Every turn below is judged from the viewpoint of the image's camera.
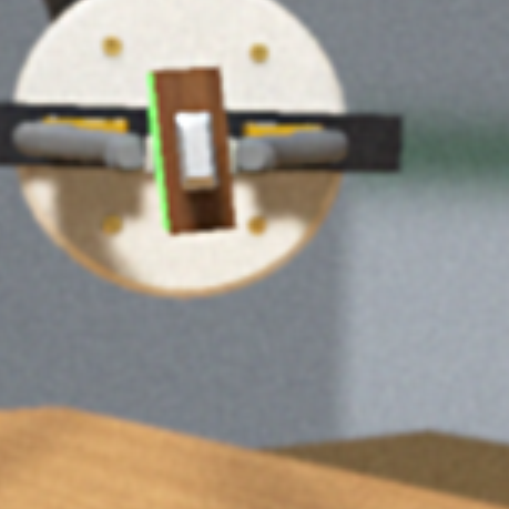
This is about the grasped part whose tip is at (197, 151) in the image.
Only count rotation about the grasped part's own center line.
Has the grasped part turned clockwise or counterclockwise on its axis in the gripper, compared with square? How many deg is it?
counterclockwise, 6°
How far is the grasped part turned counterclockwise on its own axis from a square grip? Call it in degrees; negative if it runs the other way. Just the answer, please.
6
